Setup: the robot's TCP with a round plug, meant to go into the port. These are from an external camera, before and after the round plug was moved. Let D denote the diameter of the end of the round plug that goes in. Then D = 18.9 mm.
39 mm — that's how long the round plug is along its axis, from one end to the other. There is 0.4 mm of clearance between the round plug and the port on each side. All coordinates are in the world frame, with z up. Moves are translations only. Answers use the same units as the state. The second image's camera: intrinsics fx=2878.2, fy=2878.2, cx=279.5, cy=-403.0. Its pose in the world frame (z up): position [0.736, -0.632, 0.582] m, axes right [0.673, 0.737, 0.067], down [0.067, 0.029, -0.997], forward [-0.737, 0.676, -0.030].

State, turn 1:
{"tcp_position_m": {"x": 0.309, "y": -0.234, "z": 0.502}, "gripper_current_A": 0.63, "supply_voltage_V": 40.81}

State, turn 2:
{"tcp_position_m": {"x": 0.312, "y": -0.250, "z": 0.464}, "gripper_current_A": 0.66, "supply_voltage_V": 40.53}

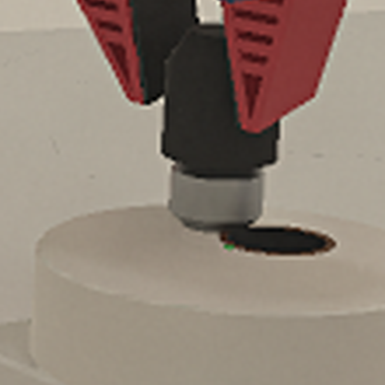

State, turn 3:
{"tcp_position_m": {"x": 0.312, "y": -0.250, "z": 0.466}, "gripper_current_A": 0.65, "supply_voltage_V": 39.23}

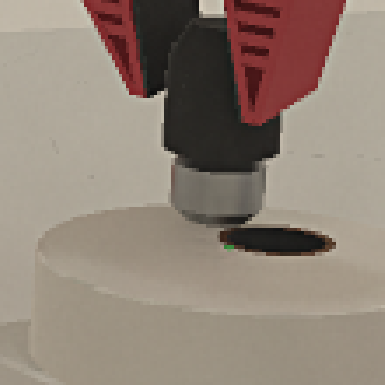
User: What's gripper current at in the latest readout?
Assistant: 0.65 A
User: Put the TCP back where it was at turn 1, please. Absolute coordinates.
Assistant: {"x": 0.309, "y": -0.234, "z": 0.502}
